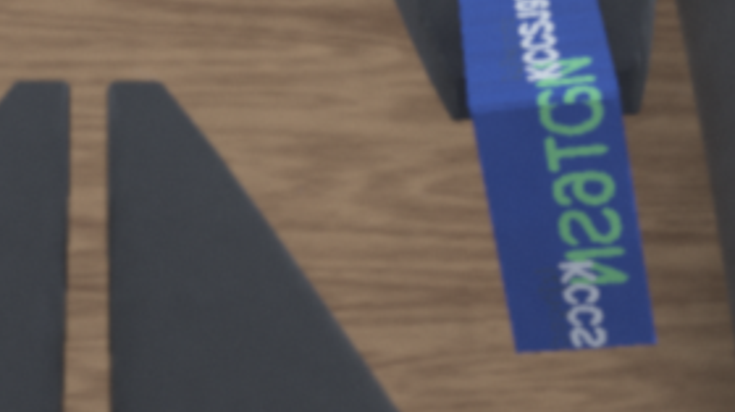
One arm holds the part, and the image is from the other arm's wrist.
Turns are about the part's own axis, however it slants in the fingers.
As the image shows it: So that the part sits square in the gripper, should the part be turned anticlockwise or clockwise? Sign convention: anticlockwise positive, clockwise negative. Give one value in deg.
-5

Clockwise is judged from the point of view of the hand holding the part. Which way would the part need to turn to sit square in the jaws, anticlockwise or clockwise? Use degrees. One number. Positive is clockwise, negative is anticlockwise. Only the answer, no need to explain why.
-5

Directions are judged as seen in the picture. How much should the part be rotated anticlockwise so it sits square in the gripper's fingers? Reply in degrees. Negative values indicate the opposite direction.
-5
